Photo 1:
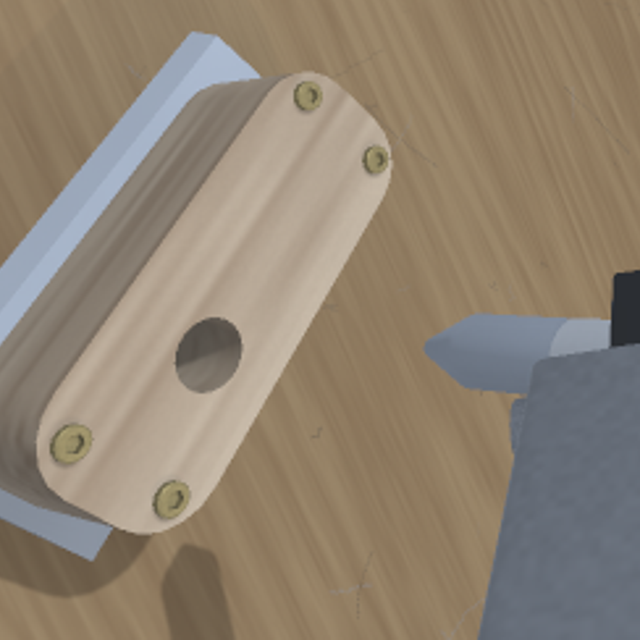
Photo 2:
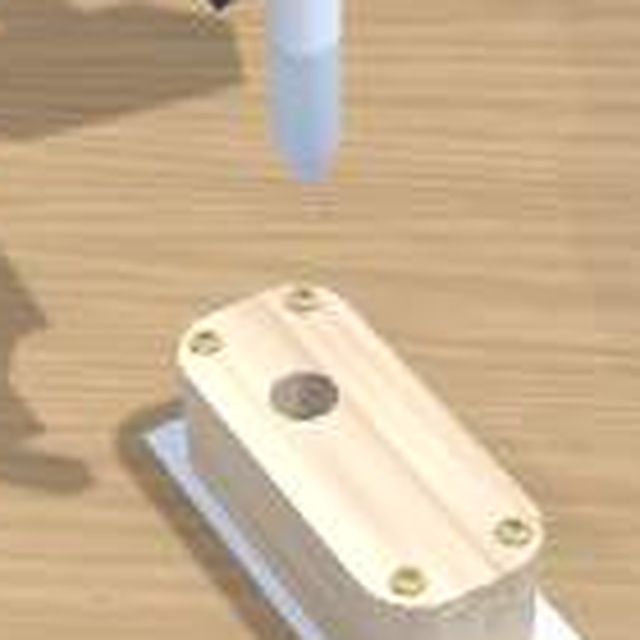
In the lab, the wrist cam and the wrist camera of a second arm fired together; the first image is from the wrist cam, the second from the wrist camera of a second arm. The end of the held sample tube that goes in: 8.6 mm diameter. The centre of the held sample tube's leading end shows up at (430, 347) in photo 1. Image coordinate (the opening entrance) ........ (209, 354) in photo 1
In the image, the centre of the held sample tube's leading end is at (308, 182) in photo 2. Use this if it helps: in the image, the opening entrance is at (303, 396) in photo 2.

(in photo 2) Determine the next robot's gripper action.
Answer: Move the held sample tube 1.6 mm left and 3.5 mm to the far side. Then slide it straight in.
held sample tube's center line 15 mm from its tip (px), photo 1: (521, 354)
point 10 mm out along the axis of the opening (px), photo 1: (252, 359)
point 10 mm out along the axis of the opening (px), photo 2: (301, 345)
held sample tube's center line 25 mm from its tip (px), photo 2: (304, 18)
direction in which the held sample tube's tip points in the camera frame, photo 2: [0.11, 0.62, 0.78]
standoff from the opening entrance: 41.8 mm
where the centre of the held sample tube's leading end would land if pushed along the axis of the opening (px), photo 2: (314, 412)
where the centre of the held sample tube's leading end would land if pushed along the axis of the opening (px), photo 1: (226, 331)
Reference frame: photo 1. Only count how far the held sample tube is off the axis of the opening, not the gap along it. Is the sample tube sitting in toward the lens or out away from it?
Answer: out
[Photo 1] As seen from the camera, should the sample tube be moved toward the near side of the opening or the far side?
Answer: near
